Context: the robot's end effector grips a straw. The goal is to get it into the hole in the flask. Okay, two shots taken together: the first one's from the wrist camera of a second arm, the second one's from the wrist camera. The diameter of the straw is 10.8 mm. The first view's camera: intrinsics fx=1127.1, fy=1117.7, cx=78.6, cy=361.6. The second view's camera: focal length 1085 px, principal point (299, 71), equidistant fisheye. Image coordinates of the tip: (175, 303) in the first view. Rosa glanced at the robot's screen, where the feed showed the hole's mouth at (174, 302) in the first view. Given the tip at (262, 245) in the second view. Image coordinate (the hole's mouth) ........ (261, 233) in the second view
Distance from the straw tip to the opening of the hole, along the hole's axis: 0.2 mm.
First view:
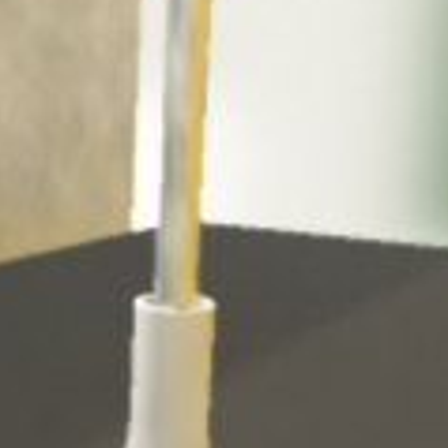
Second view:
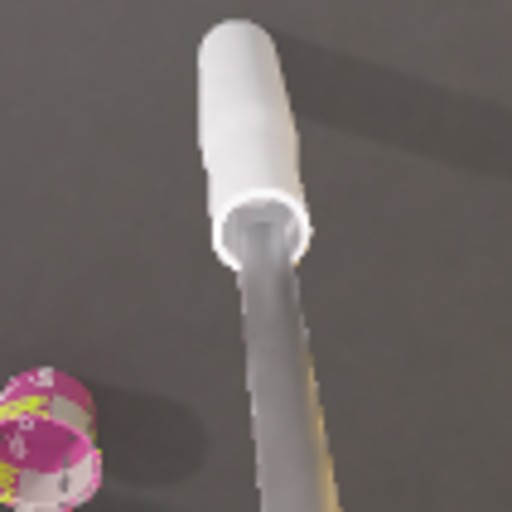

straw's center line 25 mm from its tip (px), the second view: (271, 308)
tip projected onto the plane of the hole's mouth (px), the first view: (175, 304)
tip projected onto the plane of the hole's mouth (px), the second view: (262, 245)
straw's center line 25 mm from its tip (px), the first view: (179, 206)
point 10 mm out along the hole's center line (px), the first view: (176, 264)

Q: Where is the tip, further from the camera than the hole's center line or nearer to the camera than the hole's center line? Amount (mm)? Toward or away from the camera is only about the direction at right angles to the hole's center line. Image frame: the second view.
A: further, 2.6 mm
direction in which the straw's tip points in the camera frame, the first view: [-0.02, 0.96, 0.27]
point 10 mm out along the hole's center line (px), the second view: (265, 257)
